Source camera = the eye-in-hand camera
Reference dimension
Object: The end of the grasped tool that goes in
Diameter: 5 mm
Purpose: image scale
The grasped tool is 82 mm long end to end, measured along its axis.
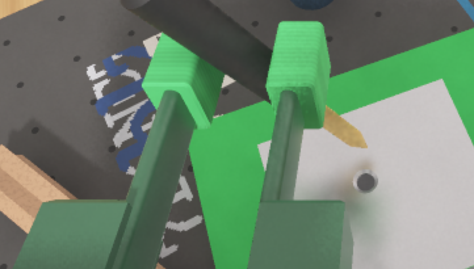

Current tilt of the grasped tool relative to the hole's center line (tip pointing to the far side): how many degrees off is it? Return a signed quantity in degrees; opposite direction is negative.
-7

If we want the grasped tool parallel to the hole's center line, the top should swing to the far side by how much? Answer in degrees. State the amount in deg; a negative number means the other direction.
-7

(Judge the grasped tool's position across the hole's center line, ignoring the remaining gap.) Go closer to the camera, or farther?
Closer.

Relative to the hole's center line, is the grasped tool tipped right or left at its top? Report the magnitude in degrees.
20 deg left

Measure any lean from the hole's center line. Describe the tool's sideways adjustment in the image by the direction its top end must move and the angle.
Right, 20°
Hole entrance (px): (365, 181)
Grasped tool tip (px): (366, 147)
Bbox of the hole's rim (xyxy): [356, 172, 374, 190]
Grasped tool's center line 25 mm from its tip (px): (320, 113)
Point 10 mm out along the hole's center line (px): (361, 170)
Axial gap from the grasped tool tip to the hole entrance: 6 mm
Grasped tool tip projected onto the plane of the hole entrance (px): (369, 155)
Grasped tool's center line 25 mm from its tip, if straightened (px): (356, 110)
